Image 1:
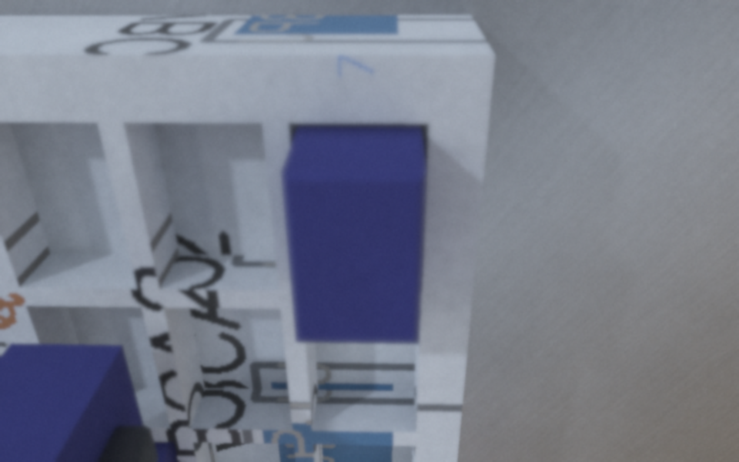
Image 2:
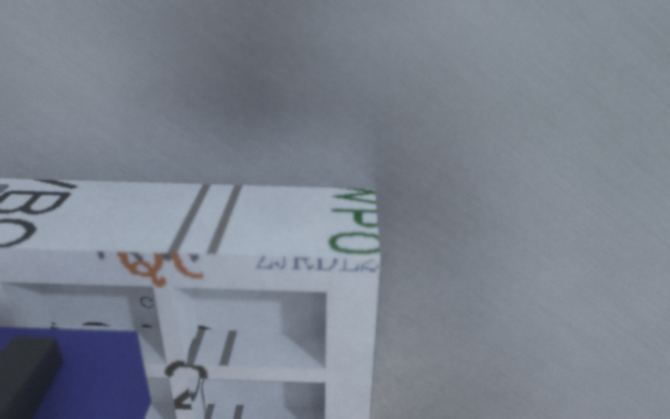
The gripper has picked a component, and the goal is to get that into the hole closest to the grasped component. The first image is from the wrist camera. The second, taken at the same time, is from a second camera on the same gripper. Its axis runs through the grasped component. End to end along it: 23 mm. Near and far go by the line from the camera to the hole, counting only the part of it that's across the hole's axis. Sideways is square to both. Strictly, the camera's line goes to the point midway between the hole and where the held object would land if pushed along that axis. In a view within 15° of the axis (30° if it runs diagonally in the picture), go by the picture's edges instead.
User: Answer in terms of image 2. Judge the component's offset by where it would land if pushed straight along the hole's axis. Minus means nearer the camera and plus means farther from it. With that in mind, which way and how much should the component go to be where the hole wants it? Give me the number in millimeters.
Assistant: -0.6 mm
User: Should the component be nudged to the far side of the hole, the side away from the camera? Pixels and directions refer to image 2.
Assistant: No
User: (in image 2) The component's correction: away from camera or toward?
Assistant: Toward the camera.
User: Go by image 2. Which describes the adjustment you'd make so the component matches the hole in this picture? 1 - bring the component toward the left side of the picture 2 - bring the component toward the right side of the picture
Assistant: 1
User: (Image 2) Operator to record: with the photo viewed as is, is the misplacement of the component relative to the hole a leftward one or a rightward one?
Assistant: Rightward
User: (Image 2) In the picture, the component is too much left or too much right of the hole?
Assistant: Too much right
